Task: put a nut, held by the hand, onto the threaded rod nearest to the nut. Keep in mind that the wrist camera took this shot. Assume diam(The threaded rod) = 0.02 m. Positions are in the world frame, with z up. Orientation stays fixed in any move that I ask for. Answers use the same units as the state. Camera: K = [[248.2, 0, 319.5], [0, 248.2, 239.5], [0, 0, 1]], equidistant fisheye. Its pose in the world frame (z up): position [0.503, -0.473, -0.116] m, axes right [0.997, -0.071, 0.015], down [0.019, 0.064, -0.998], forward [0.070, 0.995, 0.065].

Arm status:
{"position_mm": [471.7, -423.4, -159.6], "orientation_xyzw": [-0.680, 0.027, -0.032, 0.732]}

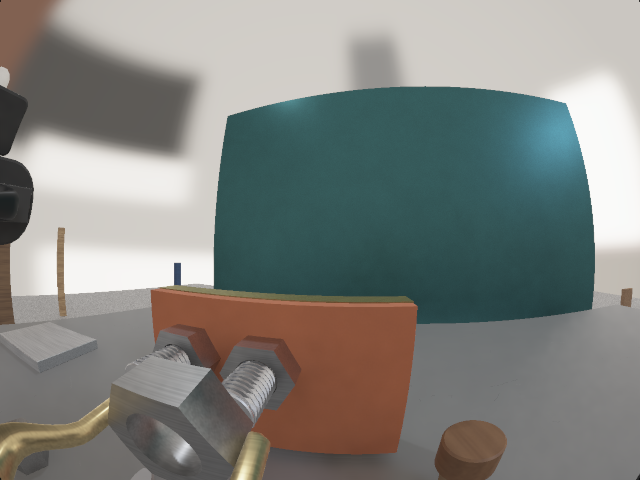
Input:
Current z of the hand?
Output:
-159.6
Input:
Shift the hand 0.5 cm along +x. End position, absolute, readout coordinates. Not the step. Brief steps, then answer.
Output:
Now at [471.7, -423.4, -159.6]
Move by [5.0, 0.0, 0.0]
x: 471.7 + 5.0 = 476.7
y: -423.4 + 0.0 = -423.4
z: -159.6 + 0.0 = -159.6
Final answer: [476.7, -423.4, -159.6]
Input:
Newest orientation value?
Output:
[-0.680, 0.027, -0.032, 0.732]
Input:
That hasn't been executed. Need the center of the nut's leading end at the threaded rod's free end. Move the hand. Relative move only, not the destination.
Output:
[4.8, 18.1, -13.3]
